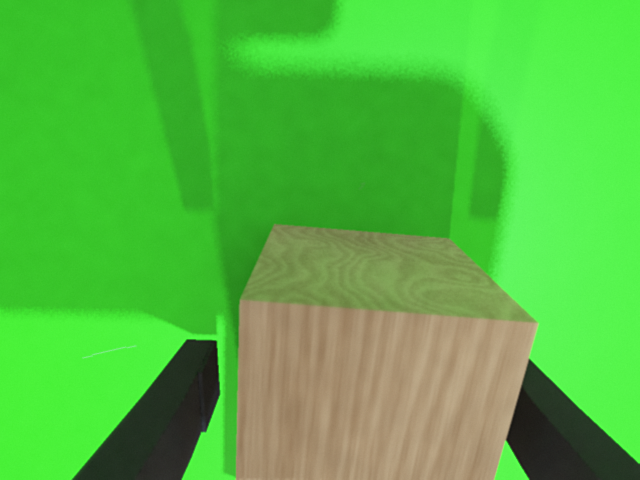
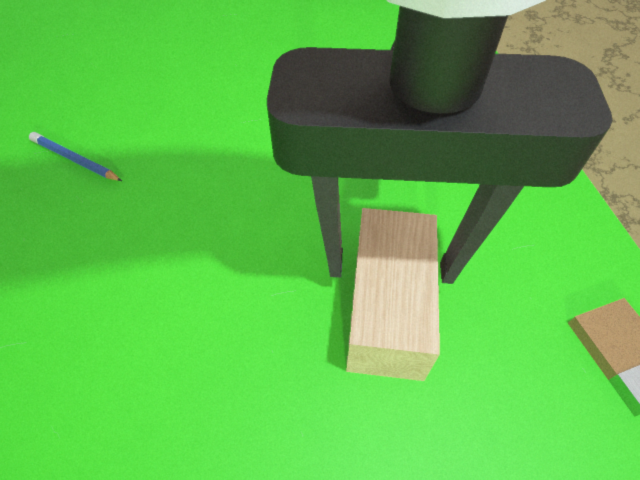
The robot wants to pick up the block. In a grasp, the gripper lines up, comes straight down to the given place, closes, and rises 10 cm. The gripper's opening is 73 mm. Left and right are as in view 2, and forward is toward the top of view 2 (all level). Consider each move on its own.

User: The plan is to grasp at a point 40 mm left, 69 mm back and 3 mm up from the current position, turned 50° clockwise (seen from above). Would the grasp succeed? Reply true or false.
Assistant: false

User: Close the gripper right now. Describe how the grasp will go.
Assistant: It's held firmly, and lifts cleanly.

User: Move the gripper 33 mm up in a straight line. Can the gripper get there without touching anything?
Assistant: Yes
